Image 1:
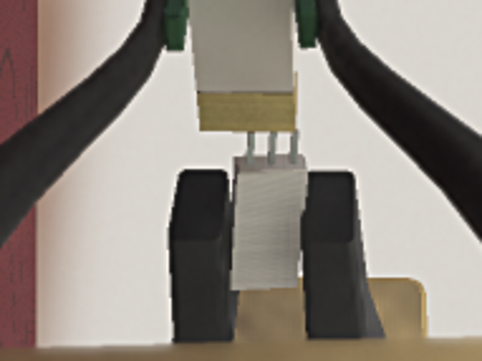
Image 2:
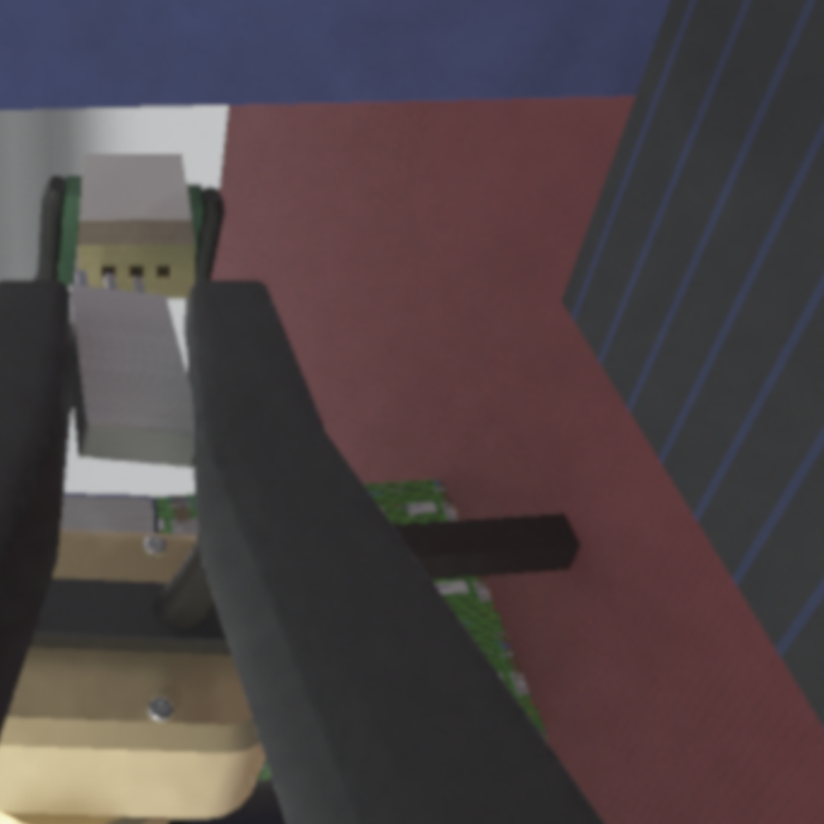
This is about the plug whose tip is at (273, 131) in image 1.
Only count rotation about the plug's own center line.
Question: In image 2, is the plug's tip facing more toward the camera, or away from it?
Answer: away
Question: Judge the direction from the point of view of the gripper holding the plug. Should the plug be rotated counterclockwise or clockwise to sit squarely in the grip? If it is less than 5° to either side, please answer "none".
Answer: counterclockwise
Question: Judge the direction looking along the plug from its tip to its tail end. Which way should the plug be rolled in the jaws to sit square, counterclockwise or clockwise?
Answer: clockwise
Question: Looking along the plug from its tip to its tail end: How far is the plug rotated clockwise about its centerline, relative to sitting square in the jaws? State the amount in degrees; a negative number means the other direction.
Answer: -12
